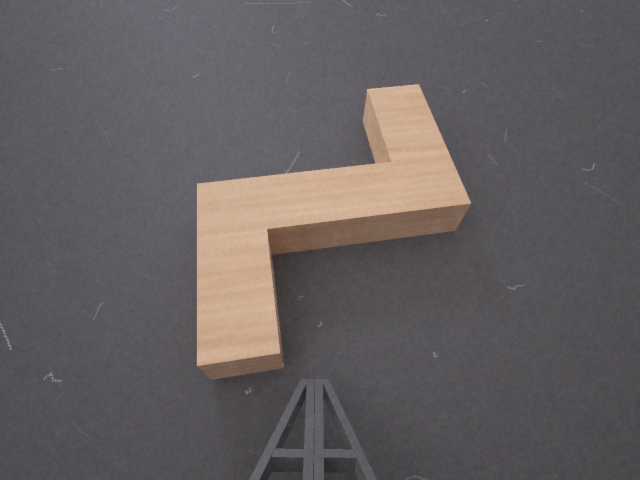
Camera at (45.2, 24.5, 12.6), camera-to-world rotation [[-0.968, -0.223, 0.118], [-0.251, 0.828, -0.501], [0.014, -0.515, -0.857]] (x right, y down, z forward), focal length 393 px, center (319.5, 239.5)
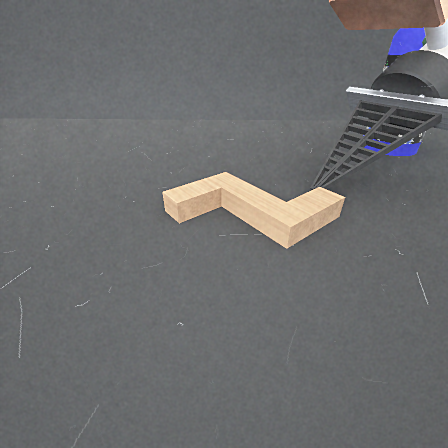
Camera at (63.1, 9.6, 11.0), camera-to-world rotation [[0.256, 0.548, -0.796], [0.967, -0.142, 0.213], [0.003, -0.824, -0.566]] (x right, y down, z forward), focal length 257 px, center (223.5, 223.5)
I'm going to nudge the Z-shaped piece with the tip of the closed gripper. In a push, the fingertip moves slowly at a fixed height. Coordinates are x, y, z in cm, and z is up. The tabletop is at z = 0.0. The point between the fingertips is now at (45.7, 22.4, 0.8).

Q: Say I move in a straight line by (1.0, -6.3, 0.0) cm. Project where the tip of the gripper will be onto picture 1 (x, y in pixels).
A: (331, 206)

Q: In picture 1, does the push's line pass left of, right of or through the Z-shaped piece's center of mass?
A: Through it

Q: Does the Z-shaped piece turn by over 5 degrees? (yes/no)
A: no

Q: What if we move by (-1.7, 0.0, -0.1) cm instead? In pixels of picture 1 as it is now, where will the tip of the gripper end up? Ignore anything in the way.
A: (373, 402)
